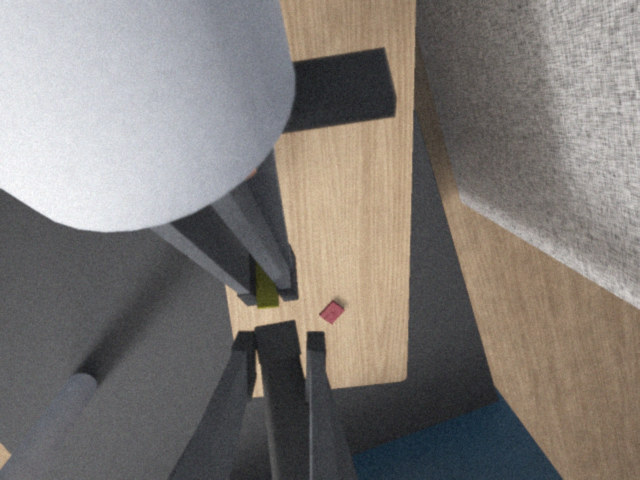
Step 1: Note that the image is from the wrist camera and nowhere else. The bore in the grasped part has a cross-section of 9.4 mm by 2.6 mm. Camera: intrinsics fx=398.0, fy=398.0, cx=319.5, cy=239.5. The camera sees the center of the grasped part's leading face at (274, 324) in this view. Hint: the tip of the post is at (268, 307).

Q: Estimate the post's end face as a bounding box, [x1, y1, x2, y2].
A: [256, 305, 279, 309]

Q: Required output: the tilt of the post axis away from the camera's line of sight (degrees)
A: 71°

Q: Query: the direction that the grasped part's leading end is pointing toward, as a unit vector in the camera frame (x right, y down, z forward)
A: [-0.20, -0.92, 0.32]

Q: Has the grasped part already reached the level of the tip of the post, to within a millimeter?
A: no

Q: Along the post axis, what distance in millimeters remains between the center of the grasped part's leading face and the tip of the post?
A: 8.1 mm

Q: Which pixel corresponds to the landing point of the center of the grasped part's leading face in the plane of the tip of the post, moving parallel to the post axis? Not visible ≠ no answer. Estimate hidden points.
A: (273, 304)

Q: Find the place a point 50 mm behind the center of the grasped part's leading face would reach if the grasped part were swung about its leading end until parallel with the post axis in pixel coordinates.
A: (280, 476)

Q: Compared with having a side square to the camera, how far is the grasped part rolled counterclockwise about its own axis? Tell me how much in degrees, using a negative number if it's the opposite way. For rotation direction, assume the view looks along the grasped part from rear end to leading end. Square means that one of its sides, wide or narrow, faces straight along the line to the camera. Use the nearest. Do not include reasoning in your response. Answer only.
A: -6

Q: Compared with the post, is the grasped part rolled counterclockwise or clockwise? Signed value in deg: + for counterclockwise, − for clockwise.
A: -11

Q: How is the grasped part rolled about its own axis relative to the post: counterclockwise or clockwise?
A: clockwise

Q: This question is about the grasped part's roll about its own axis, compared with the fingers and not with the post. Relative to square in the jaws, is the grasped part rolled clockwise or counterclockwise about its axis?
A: clockwise

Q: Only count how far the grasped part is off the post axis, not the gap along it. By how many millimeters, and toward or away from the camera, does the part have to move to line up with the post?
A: 3.5 mm away from the camera.

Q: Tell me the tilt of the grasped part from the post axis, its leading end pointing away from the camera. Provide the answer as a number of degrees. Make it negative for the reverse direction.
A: -8

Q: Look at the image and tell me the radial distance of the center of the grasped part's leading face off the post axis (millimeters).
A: 4.0 mm
